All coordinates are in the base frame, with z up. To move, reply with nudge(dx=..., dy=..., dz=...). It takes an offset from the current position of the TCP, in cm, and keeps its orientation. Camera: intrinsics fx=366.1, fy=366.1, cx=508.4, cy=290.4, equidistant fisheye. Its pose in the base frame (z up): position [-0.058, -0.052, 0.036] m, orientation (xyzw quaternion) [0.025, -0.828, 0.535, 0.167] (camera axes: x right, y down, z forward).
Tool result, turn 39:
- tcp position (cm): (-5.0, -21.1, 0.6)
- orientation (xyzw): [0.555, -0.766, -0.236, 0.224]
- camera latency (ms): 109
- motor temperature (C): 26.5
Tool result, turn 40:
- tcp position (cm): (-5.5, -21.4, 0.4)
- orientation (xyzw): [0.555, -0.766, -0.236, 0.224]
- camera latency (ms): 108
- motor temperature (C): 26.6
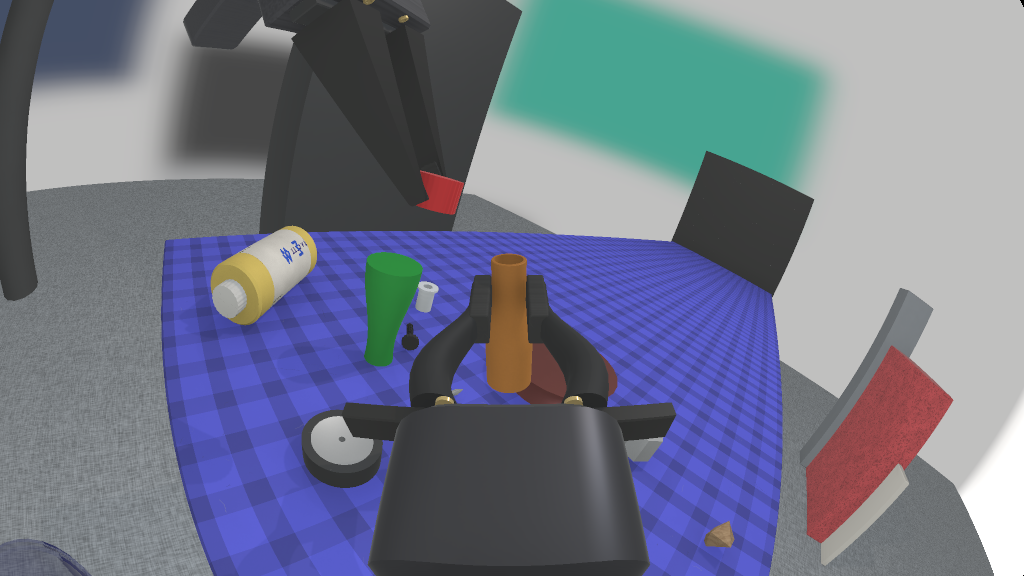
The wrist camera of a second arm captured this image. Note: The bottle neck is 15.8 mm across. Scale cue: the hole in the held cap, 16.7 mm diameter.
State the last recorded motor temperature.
26.6 C

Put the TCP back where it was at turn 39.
nudge(dx=0.5, dy=0.3, dz=0.2)

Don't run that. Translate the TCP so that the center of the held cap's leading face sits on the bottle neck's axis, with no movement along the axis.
nudge(dx=-3.2, dy=1.1, dz=1.0)
